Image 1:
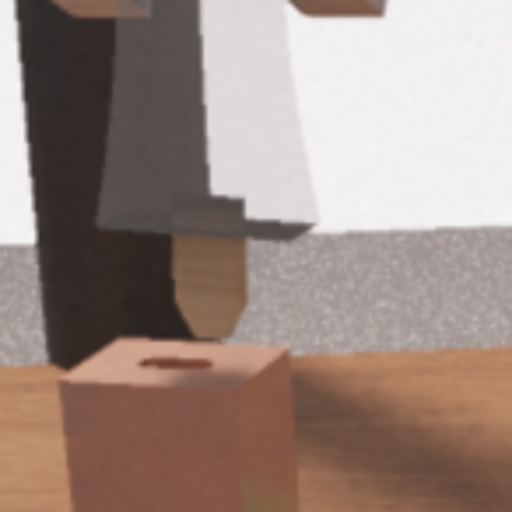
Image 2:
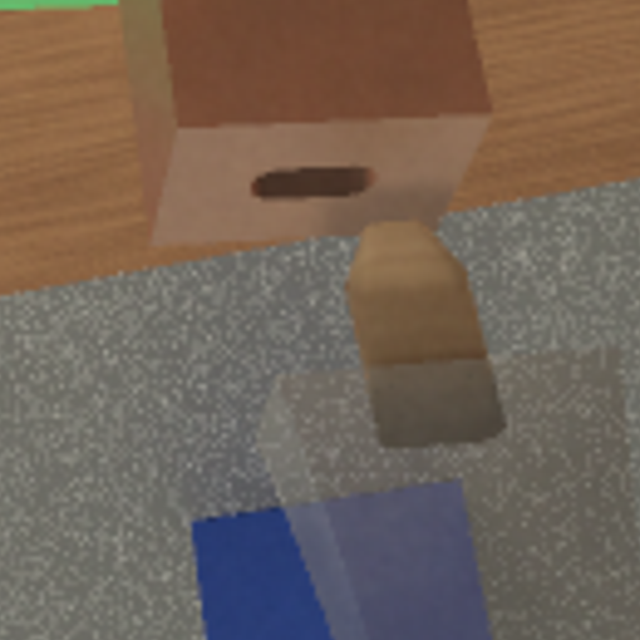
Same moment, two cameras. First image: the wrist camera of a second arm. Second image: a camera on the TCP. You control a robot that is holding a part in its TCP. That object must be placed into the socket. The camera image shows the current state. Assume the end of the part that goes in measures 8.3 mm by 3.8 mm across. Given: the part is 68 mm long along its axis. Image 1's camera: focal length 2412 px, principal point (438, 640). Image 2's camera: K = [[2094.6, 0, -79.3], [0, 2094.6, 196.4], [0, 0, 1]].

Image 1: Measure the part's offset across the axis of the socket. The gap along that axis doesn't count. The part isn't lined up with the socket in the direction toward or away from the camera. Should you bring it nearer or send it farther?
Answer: Farther
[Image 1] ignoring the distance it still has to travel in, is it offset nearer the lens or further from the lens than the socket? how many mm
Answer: nearer the lens, 2.5 mm
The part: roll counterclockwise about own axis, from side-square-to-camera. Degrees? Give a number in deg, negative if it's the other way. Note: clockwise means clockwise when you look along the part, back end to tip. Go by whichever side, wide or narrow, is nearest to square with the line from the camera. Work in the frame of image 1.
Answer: -22.9
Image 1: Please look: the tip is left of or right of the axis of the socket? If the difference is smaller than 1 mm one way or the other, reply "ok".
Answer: Right
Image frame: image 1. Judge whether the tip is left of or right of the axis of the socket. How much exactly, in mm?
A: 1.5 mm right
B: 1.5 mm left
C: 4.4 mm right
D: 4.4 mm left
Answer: C
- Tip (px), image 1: (213, 336)
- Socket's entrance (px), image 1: (175, 363)
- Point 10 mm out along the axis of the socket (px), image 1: (167, 276)
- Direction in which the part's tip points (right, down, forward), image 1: [0.00, 0.92, 0.38]
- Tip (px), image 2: (393, 228)
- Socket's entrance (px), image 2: (313, 183)
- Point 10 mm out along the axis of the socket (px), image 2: (336, 312)
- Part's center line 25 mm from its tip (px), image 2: (476, 573)
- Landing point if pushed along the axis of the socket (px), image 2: (384, 183)
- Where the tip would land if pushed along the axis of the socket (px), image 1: (215, 366)
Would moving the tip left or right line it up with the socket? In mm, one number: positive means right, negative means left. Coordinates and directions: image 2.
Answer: -4.7
